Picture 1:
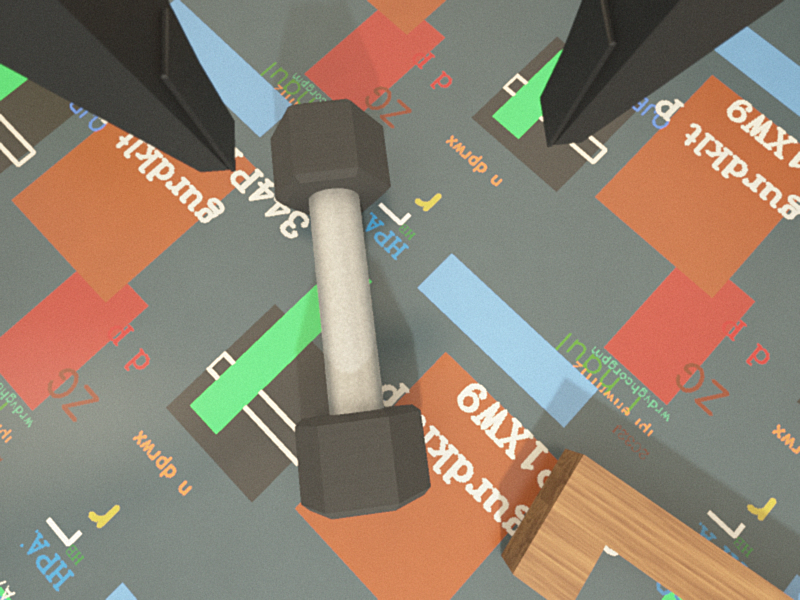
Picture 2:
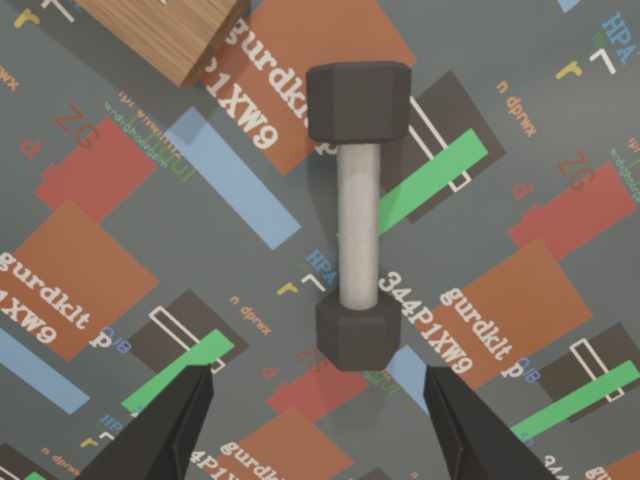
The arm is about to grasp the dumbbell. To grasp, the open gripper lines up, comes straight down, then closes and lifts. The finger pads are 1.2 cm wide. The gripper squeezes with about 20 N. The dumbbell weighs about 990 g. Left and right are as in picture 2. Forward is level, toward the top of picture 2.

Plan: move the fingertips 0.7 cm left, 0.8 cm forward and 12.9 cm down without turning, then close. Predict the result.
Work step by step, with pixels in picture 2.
Open fingertips: (254, 225) and (360, 226)
Their height above the table: 2.1 cm
Way in: a finger hits the dumbbell at (362, 242).
Answer: A finger hits the dumbbell on the way in.

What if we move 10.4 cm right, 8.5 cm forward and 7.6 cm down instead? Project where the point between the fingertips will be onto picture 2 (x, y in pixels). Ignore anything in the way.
(570, 86)

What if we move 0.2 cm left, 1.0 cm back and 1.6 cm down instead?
(312, 370)

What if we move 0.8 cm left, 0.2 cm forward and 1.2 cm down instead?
(294, 351)

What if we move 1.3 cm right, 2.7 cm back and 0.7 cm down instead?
(357, 431)
